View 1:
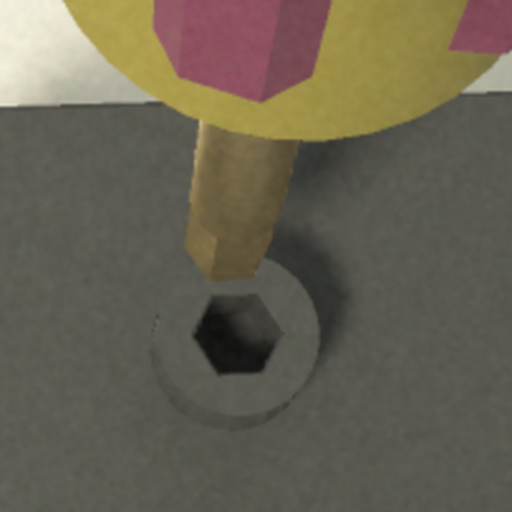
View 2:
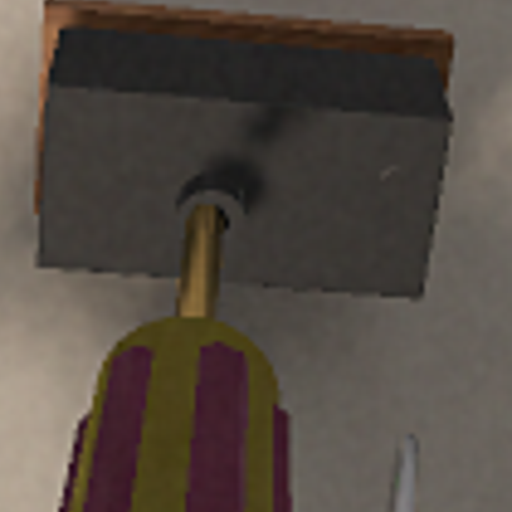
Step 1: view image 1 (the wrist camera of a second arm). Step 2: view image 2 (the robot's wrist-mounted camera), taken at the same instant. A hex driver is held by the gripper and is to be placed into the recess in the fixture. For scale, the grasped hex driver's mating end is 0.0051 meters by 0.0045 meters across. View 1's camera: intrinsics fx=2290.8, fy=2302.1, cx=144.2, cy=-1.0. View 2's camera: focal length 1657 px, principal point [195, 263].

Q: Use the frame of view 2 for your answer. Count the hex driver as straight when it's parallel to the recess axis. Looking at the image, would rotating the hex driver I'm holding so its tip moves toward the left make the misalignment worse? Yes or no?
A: No
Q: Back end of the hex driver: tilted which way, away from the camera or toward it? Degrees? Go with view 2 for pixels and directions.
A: Toward the camera, 3°
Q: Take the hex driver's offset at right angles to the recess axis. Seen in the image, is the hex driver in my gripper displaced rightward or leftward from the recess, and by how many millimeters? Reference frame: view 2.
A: Leftward, 1 mm
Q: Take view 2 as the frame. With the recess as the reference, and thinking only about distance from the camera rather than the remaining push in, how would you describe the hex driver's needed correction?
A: Further from the camera
